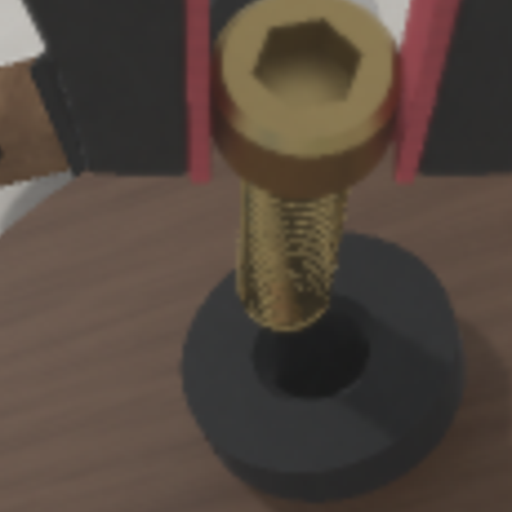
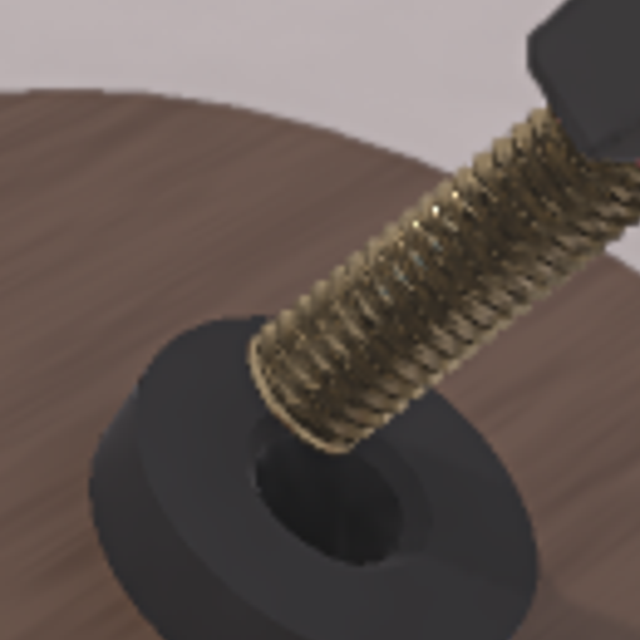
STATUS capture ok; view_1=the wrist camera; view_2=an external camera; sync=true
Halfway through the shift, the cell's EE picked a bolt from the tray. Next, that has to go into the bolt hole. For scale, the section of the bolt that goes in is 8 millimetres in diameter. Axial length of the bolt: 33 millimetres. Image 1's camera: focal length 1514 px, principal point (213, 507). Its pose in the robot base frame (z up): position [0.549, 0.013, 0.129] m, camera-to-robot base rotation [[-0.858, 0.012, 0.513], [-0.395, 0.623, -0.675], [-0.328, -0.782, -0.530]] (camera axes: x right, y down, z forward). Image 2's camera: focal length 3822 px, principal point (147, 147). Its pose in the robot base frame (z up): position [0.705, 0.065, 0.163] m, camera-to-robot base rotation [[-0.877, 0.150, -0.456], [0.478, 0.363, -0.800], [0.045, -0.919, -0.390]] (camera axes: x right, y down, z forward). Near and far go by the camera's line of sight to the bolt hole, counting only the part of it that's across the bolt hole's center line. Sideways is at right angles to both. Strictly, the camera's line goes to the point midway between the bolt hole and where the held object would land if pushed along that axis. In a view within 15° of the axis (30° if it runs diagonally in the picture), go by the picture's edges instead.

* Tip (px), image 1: (284, 290)
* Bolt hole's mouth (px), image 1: (315, 347)
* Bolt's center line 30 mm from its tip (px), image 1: (304, 91)
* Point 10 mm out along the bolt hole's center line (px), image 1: (287, 282)
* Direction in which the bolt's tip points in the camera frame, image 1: [0.00, 0.30, 0.95]
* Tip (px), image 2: (298, 395)
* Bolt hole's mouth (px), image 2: (339, 485)
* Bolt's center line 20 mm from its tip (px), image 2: (579, 171)
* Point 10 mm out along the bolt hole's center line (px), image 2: (428, 361)
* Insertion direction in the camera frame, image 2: [-0.43, 0.69, 0.59]
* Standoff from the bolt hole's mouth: 3.3 mm
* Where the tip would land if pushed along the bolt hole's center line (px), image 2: (270, 435)
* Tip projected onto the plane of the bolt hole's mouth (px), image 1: (293, 310)
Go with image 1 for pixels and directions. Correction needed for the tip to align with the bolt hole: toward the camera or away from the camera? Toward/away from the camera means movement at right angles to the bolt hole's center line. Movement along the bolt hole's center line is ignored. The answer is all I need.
Toward
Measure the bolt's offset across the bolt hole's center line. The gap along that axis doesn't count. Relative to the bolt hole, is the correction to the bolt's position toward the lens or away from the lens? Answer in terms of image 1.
Toward the lens
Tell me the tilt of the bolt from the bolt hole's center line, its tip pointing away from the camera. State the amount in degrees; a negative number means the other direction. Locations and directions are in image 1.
14
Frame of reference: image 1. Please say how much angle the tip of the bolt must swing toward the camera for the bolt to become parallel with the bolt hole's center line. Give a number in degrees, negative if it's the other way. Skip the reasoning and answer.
14
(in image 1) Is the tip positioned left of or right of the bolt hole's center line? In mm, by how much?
Left, 0.5 mm
